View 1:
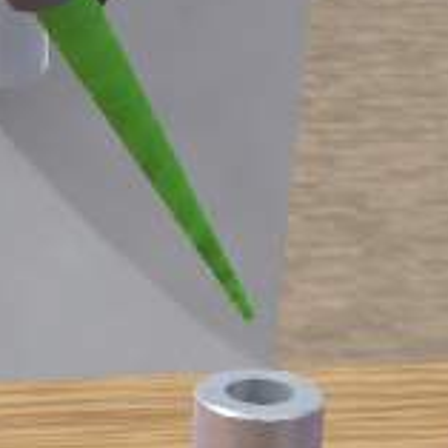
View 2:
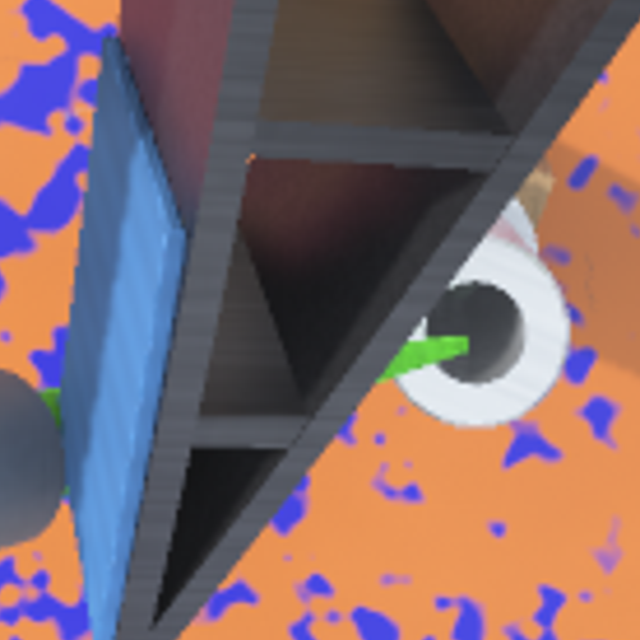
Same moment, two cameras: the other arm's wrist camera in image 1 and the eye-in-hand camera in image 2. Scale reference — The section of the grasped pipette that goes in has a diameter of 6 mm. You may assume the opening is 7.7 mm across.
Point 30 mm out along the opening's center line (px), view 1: (276, 122)
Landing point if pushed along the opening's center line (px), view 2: (454, 324)
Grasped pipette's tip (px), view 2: (461, 344)
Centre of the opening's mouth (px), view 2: (475, 333)
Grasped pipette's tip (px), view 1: (249, 317)
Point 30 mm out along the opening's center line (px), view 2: (507, 417)
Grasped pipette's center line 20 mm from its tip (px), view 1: (168, 179)
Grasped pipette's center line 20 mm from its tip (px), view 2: (291, 385)
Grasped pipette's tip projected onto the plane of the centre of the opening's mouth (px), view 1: (245, 392)
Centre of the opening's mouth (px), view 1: (260, 391)
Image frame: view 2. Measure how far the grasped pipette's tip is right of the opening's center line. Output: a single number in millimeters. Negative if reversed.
-1.6
